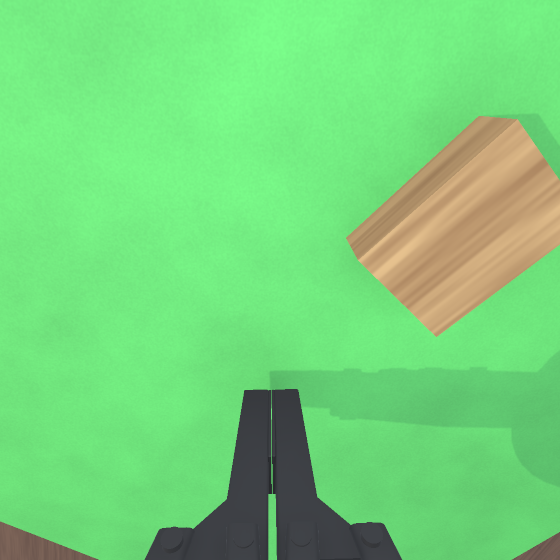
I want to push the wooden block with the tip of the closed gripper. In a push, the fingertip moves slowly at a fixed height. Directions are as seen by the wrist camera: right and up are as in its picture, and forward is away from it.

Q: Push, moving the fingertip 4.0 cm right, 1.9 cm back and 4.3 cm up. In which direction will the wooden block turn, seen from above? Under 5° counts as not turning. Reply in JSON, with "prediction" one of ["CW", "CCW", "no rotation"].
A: {"prediction": "no rotation"}
